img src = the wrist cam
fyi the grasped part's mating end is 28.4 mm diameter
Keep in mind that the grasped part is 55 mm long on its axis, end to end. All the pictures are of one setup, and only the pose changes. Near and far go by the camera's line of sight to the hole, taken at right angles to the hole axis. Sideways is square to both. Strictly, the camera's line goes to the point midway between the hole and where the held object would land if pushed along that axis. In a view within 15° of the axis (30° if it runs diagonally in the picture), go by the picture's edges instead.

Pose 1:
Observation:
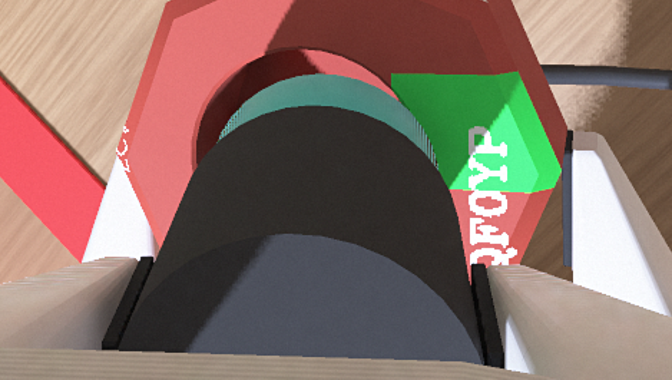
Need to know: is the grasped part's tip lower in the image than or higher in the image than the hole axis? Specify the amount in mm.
Lower, 0.3 mm
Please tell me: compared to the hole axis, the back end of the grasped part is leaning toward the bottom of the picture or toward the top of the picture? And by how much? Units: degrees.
Down, 2 degrees
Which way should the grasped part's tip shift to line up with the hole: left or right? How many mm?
Left, 3.5 mm

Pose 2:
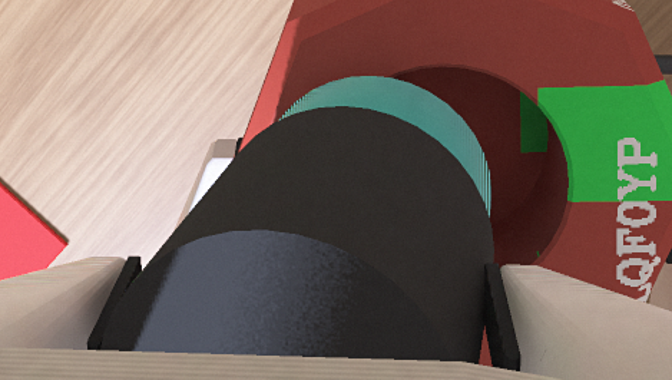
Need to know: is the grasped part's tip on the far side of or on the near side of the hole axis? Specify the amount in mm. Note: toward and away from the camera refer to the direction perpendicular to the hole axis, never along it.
Near side, 1.5 mm
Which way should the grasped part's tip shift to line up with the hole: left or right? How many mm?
Right, 8.5 mm

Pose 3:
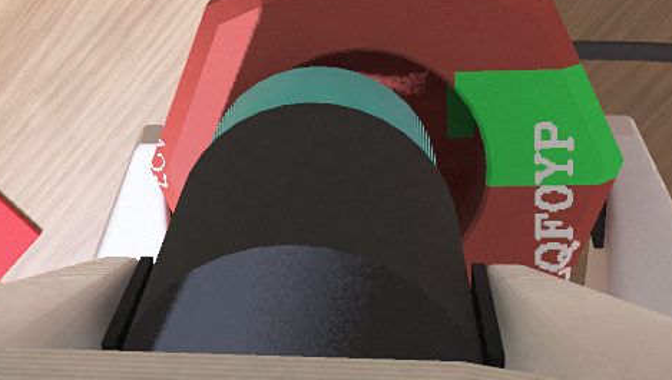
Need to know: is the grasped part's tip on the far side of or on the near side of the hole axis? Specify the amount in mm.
Far side, 0.6 mm
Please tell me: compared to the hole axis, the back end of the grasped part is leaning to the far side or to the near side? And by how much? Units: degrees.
Far side, 1 degree
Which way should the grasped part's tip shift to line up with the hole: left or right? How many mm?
Right, 5.2 mm

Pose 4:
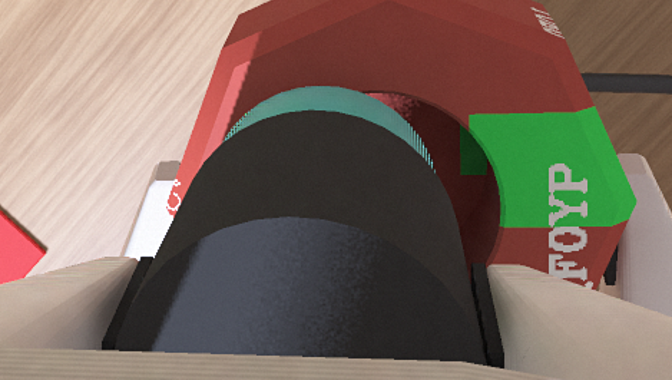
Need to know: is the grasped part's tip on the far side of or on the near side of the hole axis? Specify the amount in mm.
Near side, 2.0 mm
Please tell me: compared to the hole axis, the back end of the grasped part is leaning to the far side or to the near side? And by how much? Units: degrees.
Near side, 3 degrees
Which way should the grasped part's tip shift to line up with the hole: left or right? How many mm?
Right, 6.9 mm

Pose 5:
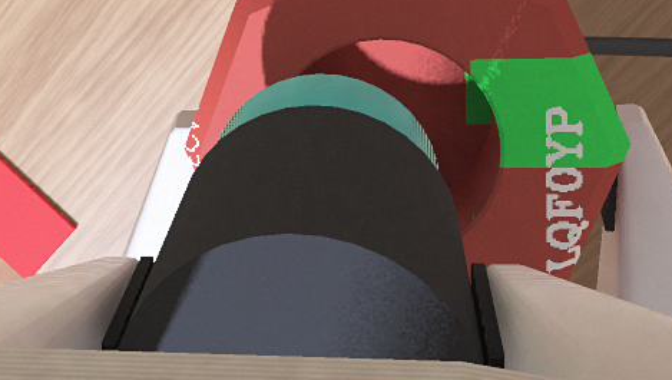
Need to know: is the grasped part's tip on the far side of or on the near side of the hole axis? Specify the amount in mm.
Far side, 1.2 mm
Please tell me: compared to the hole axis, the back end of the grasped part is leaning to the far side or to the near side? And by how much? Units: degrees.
0 degrees
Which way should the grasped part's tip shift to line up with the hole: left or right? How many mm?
Right, 7.1 mm

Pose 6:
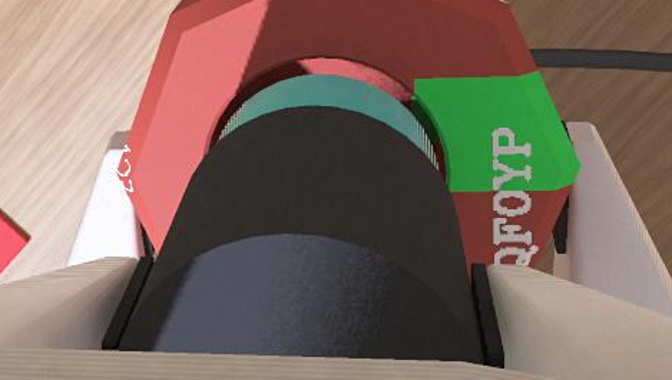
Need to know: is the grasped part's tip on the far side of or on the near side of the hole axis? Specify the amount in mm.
0.0 mm
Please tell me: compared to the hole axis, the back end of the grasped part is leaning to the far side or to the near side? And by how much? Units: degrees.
0 degrees
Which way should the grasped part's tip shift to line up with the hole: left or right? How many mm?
0.0 mm

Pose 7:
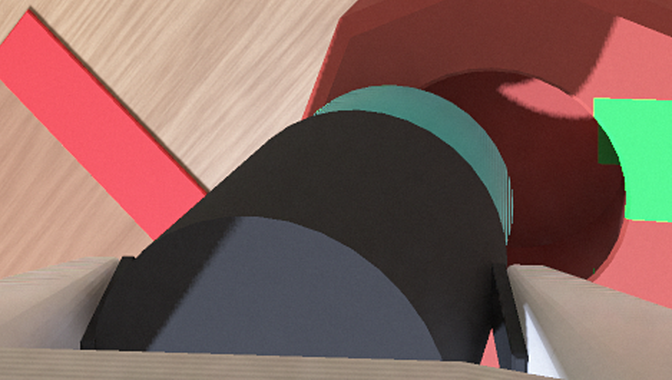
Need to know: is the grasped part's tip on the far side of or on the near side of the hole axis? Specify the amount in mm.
Far side, 4.8 mm
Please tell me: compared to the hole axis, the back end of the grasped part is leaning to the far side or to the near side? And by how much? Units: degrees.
Near side, 2 degrees
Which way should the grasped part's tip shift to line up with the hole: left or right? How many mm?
Right, 10.6 mm

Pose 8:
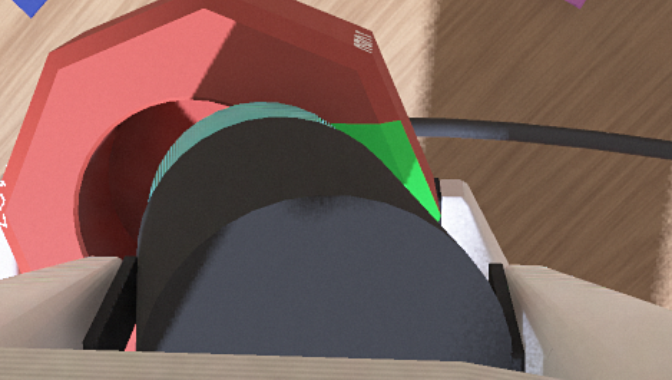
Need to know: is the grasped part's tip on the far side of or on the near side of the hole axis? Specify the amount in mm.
Near side, 5.0 mm
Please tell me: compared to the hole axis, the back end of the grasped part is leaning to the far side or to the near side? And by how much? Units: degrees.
Near side, 6 degrees
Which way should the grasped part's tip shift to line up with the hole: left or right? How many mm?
Left, 7.9 mm
